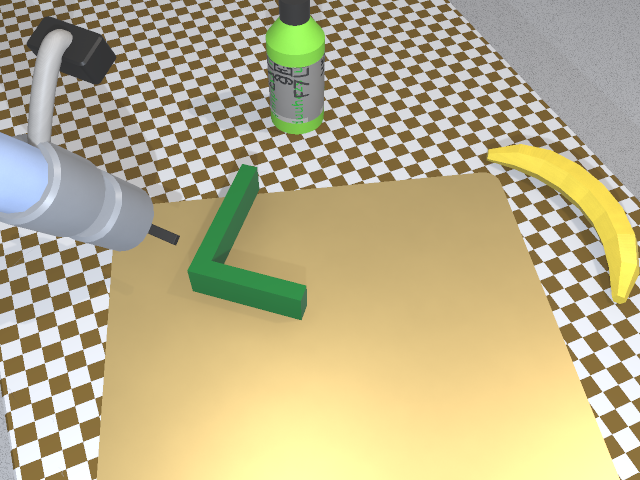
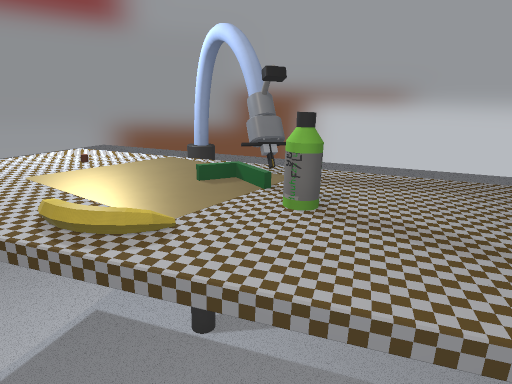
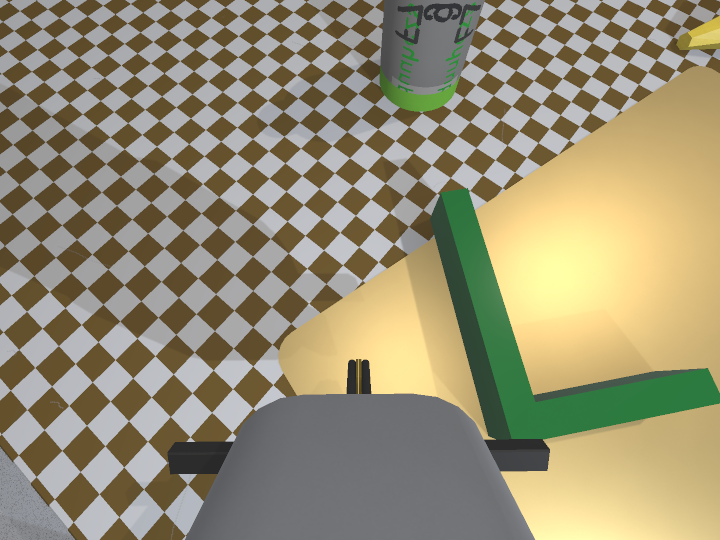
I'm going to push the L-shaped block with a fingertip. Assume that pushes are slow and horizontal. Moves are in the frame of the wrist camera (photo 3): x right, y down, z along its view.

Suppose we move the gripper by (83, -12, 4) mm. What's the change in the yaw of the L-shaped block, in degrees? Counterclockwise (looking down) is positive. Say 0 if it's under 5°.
0

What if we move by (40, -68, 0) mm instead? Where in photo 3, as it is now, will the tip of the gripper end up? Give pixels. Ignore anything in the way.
(442, 233)

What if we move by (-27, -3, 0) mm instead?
(303, 367)

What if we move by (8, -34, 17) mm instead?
(373, 299)

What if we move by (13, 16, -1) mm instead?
(385, 407)

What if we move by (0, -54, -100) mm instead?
(357, 251)
